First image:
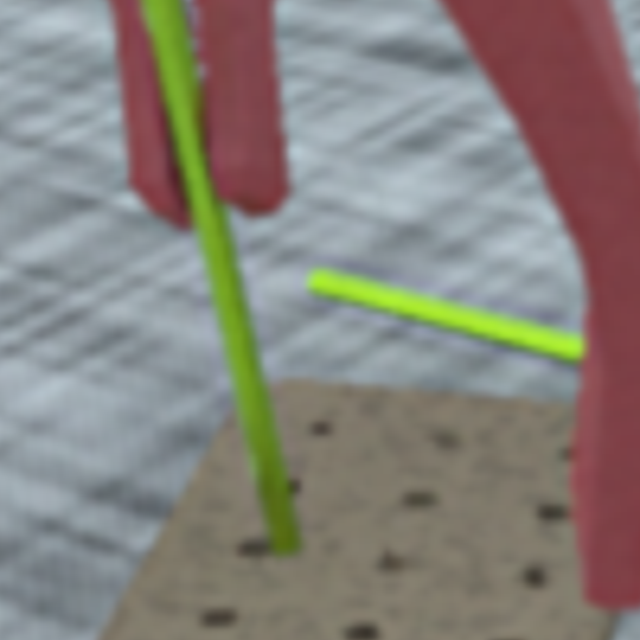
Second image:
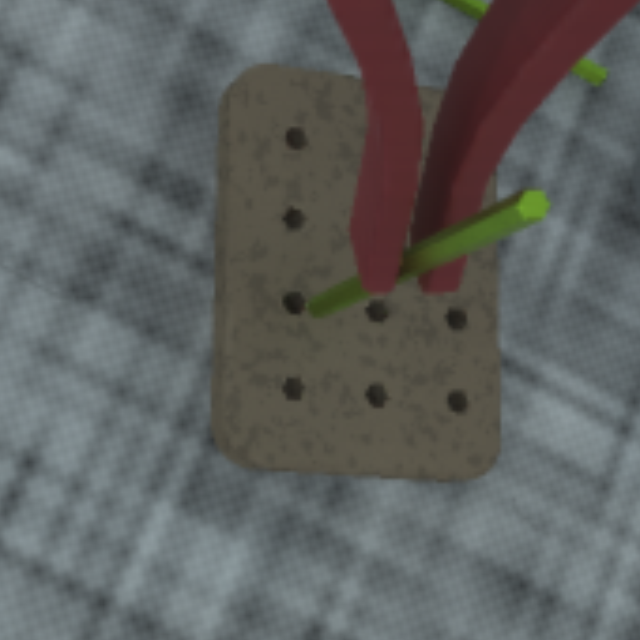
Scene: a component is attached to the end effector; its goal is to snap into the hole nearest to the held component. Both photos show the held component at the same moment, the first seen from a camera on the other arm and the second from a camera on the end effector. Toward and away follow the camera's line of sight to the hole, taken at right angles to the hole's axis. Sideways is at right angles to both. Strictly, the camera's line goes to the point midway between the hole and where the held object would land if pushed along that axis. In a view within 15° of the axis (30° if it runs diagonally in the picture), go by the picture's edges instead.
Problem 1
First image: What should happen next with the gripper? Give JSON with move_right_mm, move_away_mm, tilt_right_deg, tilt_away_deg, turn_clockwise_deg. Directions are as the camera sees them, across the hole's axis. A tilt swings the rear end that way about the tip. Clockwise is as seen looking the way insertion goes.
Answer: {"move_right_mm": -3.1, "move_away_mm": 1.5, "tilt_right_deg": 10, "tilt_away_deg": 1, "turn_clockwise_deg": 2}

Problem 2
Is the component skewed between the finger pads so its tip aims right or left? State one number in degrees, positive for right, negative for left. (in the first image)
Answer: -5
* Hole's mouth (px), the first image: [254, 548]
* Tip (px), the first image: [287, 550]
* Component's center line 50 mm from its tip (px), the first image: [174, 61]
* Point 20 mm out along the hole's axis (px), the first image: [248, 360]
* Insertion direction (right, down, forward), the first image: [0.02, 0.85, 0.53]
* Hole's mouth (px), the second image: [294, 302]
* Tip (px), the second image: [317, 307]
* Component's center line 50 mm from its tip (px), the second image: [439, 249]
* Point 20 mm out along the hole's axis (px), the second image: [355, 274]
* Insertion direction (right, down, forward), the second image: [-0.25, 0.18, 0.95]
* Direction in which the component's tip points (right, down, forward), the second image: [-0.09, 0.13, 0.99]
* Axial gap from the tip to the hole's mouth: 0.4 mm
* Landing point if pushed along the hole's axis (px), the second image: [315, 308]
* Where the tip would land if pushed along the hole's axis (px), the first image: [287, 554]
